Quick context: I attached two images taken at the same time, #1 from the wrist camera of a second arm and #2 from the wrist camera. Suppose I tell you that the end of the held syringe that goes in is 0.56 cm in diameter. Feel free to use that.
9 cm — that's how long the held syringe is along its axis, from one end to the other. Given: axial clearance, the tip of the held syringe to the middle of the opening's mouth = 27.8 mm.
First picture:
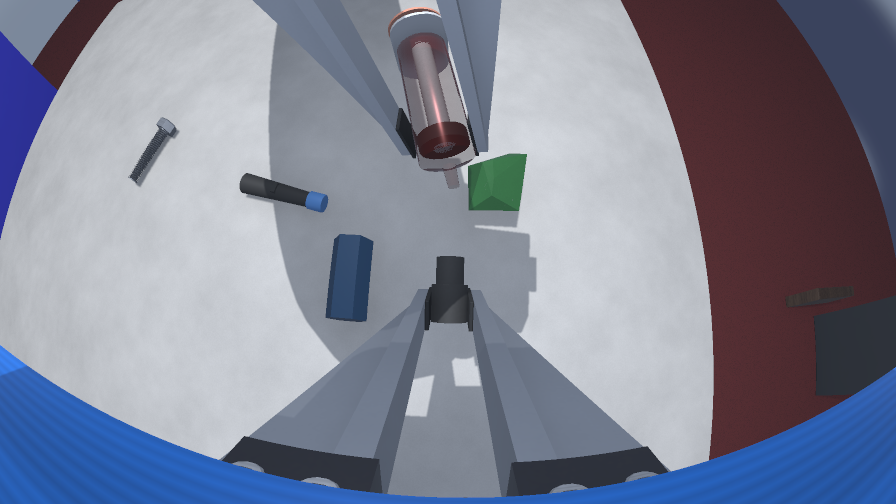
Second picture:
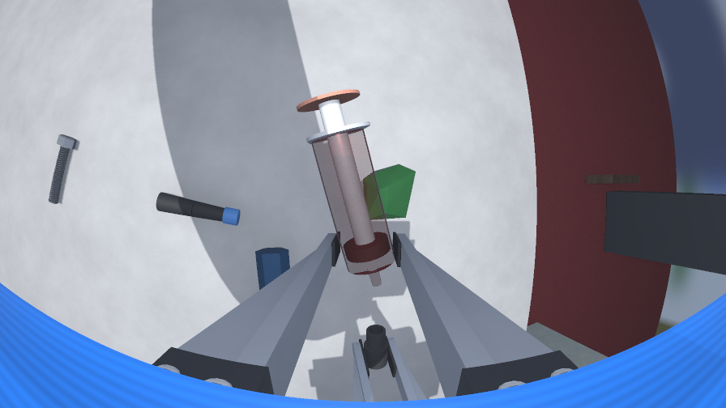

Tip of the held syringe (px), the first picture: (453,187)
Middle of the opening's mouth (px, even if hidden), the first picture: (450,257)
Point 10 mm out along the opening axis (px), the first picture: (451,231)
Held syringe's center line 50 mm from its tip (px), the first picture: (430,85)
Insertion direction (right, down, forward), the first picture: [-0.02, 0.99, -0.12]
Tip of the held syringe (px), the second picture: (377,284)
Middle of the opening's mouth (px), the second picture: (375,330)
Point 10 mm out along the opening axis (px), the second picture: (376,315)
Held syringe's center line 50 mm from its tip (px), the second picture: (350,186)
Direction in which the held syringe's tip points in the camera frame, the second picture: [0.25, 0.95, 0.21]
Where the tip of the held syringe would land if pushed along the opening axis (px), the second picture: (376,328)
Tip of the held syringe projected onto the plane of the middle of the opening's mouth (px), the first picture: (452,257)

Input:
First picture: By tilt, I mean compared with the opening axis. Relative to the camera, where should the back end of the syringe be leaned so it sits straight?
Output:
Toward the camera

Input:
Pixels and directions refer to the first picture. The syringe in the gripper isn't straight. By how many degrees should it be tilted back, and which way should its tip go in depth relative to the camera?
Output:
2.8°, tip away from the camera

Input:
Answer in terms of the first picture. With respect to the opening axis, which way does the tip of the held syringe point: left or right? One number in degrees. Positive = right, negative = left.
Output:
13.2

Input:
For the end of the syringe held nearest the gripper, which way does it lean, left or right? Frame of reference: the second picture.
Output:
left

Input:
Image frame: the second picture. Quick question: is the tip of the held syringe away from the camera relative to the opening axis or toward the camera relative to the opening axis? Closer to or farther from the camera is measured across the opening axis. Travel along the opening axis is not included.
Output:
Away

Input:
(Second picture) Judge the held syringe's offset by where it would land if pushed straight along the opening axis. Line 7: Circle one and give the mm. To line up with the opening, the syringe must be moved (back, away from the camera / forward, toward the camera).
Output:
Forward, toward the camera, 1 mm
